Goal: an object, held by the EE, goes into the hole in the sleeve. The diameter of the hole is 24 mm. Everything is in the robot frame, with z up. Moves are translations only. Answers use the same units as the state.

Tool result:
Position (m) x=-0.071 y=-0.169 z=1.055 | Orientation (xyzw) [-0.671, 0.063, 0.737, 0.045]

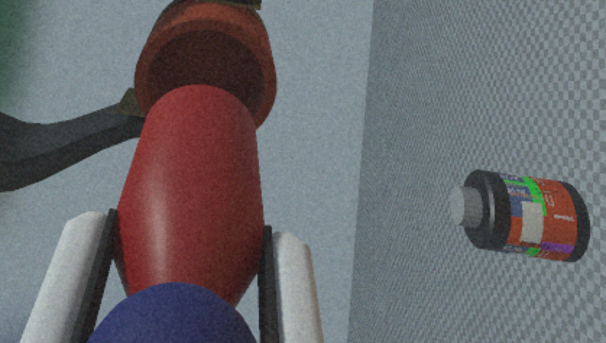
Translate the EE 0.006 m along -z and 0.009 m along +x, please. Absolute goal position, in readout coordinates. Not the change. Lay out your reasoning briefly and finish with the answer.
Now at x=-0.071 y=-0.169 z=1.055
Move by x=0.009 y=0.000 z=-0.006
x: -0.071 + 0.009 = -0.062
y: -0.169 + 0.000 = -0.169
z: 1.055 - 0.006 = 1.049
=> x=-0.062 y=-0.169 z=1.049
